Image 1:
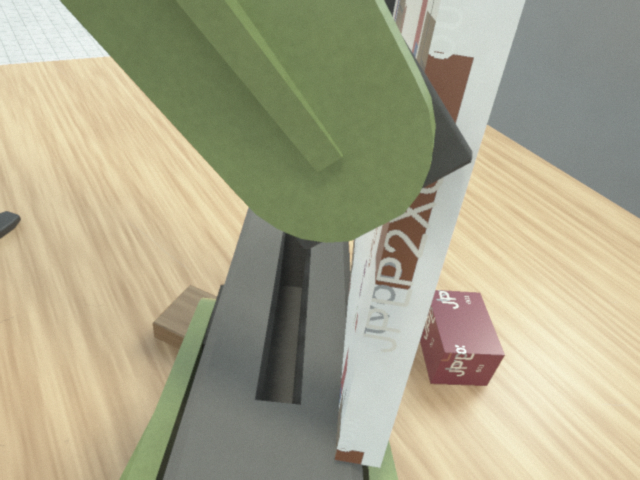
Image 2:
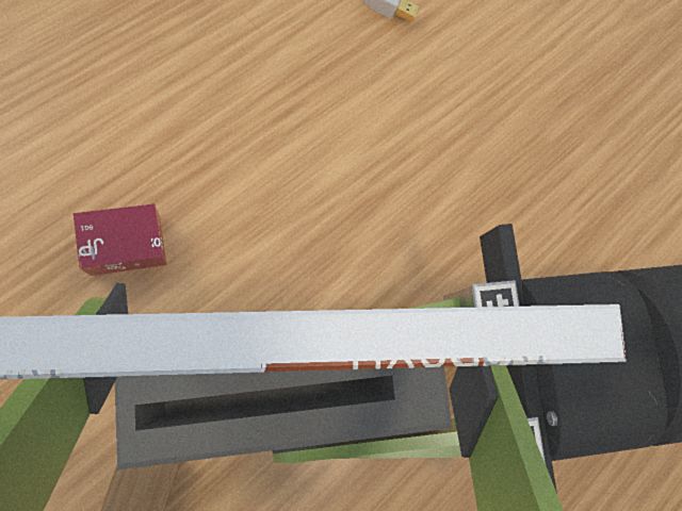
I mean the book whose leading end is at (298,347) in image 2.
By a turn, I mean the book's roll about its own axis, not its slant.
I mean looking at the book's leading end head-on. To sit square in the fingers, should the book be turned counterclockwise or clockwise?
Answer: counterclockwise
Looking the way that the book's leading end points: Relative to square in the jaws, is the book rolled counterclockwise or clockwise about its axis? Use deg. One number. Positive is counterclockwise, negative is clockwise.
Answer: 9
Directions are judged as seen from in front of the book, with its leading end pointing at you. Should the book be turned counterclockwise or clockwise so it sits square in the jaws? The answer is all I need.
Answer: counterclockwise
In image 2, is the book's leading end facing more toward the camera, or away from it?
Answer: away
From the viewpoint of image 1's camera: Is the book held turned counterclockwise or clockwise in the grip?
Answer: counterclockwise
